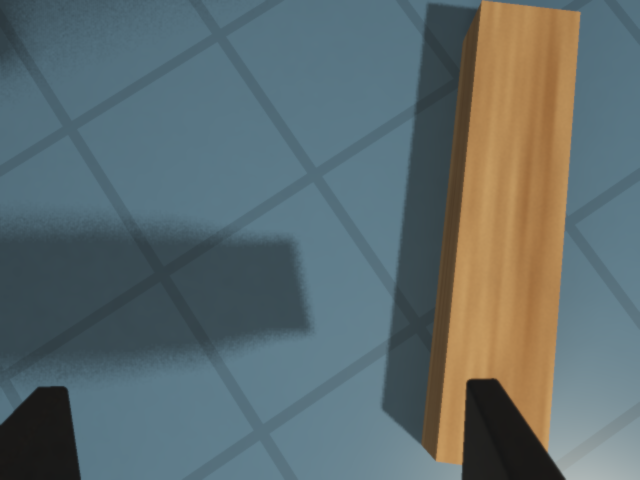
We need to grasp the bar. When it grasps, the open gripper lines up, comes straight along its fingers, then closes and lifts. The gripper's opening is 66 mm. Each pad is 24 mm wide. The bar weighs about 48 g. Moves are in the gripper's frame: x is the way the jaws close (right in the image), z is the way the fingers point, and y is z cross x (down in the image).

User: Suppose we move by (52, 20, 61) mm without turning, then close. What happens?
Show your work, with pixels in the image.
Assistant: Open fingertips: (359, 375) and (604, 371)
Their height above the table: 11 mm
Way in: clear.
The fingers overlap it by 21 mm from their tips.
Width at the pads: 30 mm
Once gripped, the pads press on it head-on.
Weight: about 48 g
Center of mass: (499, 232)
The pads can hold that.
Answer: It's held firmly, and lifts cleanly.

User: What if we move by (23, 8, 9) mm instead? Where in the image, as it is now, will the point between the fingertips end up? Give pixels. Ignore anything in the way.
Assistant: (399, 449)

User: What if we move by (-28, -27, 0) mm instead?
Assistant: (84, 297)

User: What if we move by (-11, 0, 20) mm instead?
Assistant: (224, 385)

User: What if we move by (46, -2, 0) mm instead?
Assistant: (543, 430)

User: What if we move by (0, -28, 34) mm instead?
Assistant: (276, 230)

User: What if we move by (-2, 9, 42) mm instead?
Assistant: (276, 374)
